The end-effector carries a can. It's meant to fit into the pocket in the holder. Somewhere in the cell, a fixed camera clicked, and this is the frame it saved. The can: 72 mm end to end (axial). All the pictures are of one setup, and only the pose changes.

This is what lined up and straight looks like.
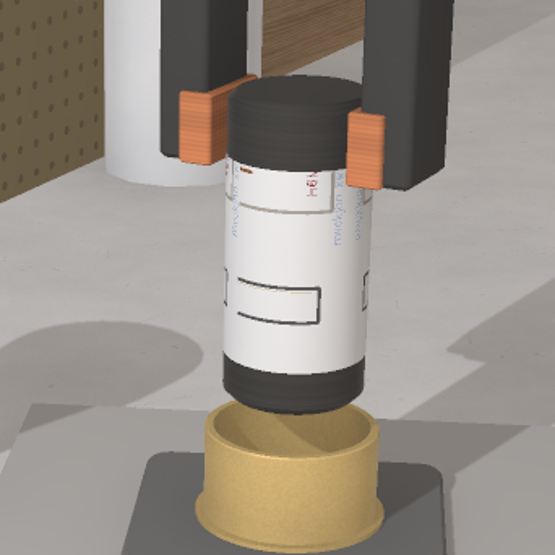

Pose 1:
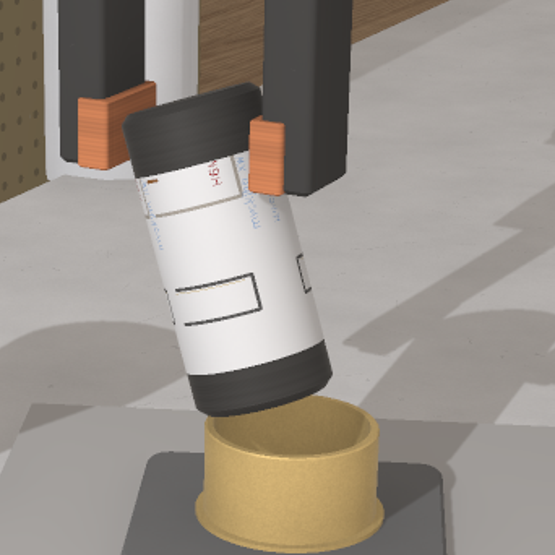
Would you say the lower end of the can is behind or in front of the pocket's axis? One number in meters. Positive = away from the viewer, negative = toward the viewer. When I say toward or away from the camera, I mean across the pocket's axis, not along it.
-0.003

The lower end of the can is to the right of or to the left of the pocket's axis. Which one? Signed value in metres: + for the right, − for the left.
-0.006
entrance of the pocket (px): (291, 424)
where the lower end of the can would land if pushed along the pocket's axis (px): (265, 427)
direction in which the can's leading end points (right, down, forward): [0.26, 0.96, 0.14]

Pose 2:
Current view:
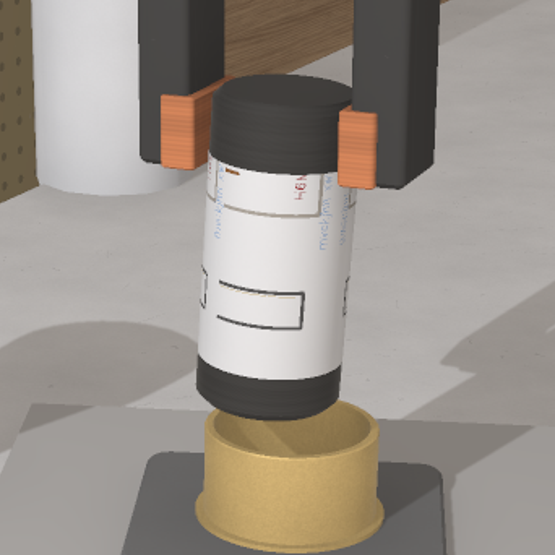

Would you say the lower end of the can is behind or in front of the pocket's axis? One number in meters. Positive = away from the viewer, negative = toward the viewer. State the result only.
-0.009

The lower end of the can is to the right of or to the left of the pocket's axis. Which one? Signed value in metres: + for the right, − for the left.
-0.006
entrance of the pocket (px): (291, 424)
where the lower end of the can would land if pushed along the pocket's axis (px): (265, 438)
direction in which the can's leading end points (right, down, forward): [-0.02, 0.93, 0.38]

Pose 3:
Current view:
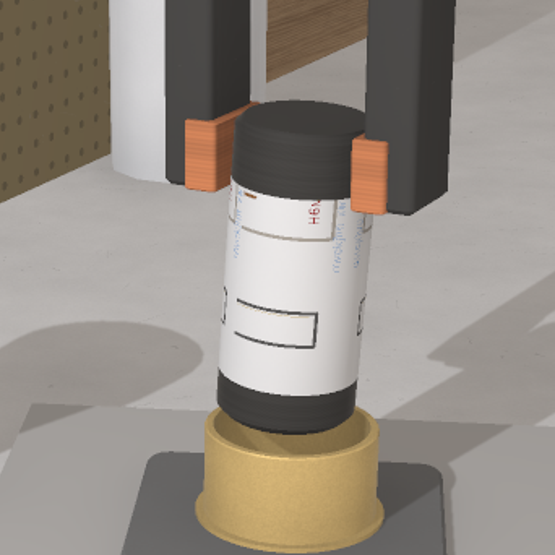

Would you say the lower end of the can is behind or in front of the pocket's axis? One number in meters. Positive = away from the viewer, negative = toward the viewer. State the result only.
+0.007

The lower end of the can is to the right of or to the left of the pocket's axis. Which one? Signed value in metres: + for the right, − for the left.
-0.002
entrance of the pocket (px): (291, 424)
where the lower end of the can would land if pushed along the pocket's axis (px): (284, 413)
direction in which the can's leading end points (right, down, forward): [-0.03, 0.92, 0.39]

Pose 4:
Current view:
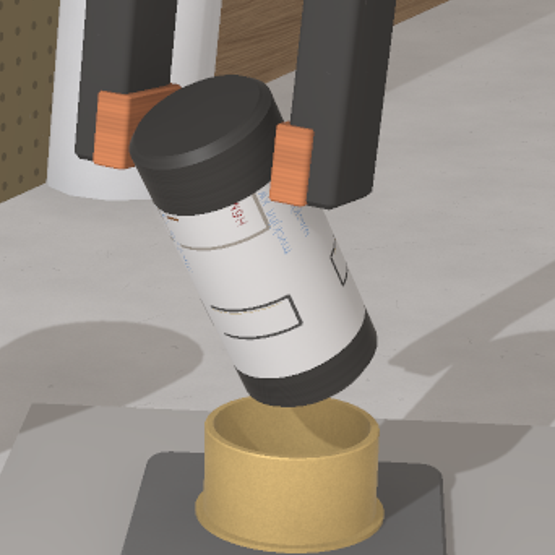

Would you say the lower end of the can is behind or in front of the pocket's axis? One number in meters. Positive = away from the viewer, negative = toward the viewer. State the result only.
-0.001

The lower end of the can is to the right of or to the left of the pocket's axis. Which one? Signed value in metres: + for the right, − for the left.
+0.004
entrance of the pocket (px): (291, 424)
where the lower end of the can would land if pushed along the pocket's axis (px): (310, 426)
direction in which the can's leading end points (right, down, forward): [0.42, 0.74, 0.53]

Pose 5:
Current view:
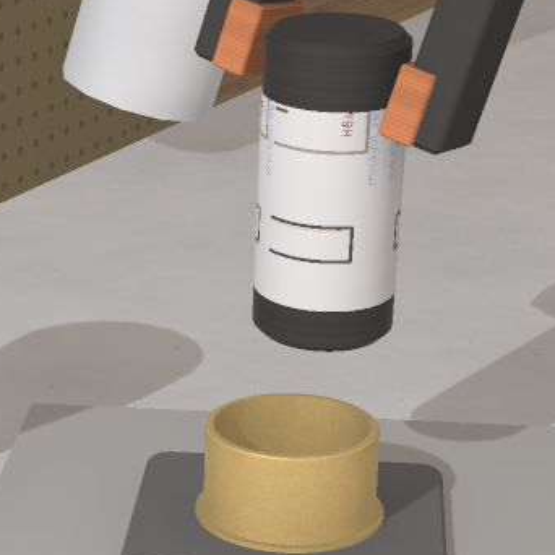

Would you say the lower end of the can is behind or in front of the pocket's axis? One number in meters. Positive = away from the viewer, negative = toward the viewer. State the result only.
+0.011

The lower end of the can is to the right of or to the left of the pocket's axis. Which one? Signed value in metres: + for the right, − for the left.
+0.006
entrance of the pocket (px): (291, 424)
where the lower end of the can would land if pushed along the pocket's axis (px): (318, 408)
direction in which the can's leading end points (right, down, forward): [0.01, 0.91, 0.42]

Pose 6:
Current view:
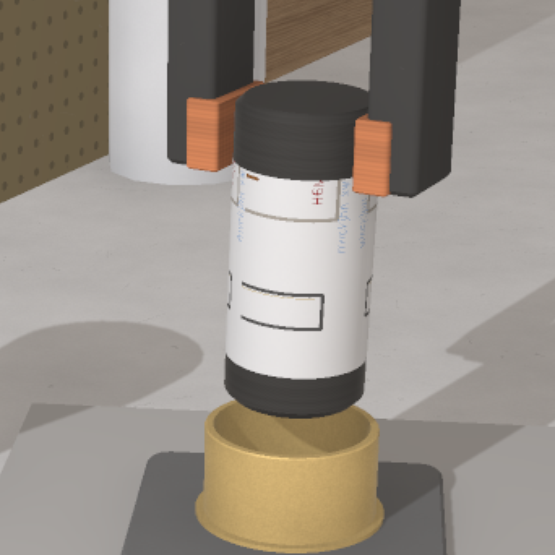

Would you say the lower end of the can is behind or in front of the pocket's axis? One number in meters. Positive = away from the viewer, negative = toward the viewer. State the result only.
+0.004

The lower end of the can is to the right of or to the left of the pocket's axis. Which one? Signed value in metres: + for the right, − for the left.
0.000
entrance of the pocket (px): (291, 424)
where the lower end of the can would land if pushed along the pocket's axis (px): (292, 418)
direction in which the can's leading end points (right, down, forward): [0.00, 0.92, 0.39]

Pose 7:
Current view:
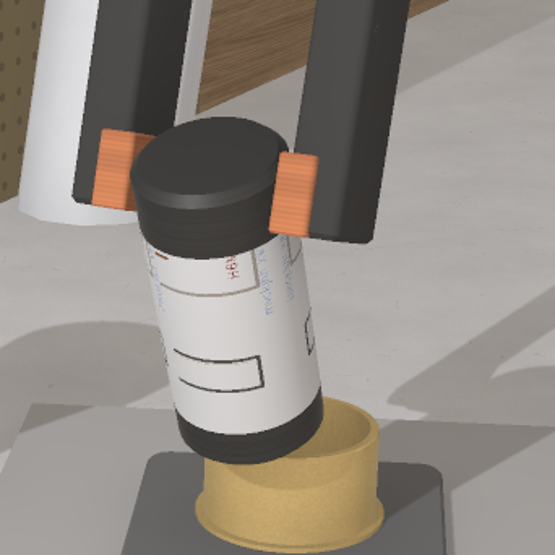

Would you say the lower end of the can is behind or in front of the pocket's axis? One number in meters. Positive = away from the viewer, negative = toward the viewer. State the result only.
-0.020

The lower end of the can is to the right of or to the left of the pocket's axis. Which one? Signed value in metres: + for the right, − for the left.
-0.009
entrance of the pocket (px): (291, 424)
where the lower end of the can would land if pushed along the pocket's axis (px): (251, 456)
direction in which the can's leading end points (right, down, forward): [0.19, 0.77, 0.61]
